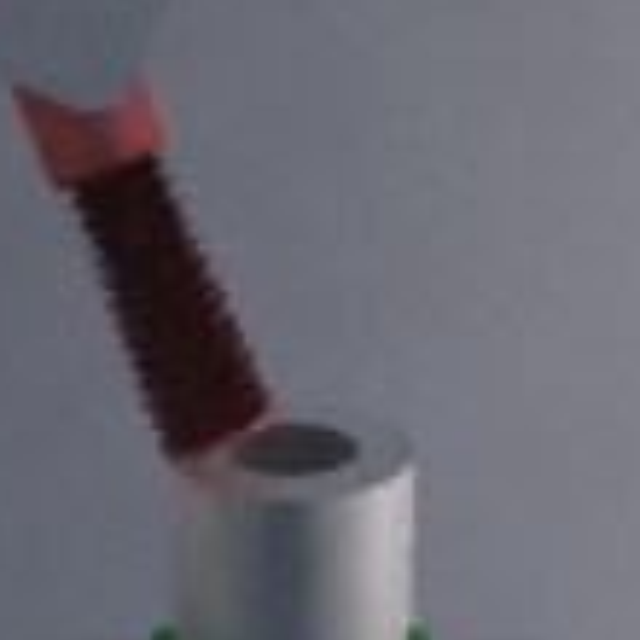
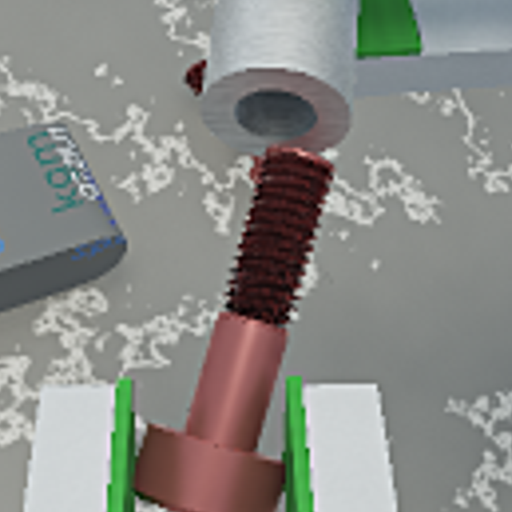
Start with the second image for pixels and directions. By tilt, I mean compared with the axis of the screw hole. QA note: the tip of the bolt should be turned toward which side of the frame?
Left

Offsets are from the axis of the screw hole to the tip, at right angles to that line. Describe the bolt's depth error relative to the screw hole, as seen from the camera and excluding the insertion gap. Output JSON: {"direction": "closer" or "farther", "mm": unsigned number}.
{"direction": "farther", "mm": 4}

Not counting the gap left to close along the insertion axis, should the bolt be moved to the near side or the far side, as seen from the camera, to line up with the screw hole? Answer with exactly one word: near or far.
near

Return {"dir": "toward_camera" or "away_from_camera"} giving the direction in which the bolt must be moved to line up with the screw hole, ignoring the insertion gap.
{"dir": "toward_camera"}

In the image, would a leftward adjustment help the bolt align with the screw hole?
Yes

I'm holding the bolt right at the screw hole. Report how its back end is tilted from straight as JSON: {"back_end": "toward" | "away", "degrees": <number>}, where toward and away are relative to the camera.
{"back_end": "away", "degrees": 22}
